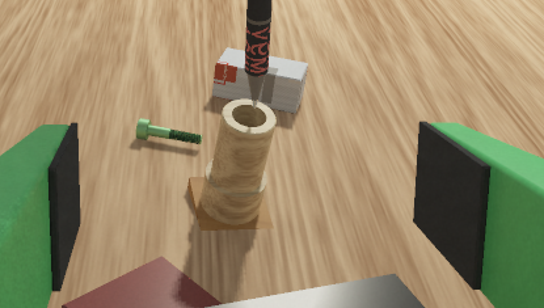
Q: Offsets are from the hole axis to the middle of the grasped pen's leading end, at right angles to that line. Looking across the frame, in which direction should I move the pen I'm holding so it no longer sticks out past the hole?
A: To the left.
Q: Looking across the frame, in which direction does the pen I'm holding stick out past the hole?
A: To the right.
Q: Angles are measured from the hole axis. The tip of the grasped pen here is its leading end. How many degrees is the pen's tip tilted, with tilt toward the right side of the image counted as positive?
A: 8°
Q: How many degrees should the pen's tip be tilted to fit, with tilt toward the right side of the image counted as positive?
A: -8°
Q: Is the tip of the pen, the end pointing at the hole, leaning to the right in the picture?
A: Yes
